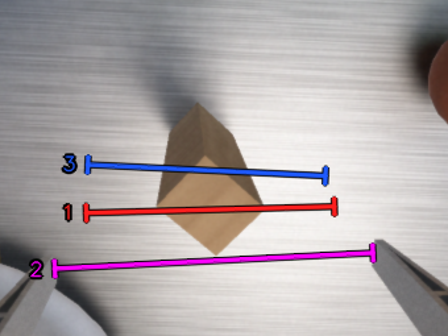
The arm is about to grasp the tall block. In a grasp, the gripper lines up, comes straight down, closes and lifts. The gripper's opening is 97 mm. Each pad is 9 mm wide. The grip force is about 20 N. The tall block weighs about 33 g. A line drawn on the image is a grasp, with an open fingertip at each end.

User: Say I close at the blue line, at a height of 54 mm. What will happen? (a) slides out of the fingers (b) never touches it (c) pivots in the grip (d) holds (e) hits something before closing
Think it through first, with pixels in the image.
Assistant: Open fingertips: (87, 164) and (325, 175)
Way in: clear.
The fingers overlap it by 43 mm from their tips.
Width at the pads: 33 mm
Once gripped, the pads press on it head-on.
Weight: about 33 g
Center of mass: (204, 160), 2 mm horizontally from the middle of where it's gripped
The pads can hold that.
Answer: d
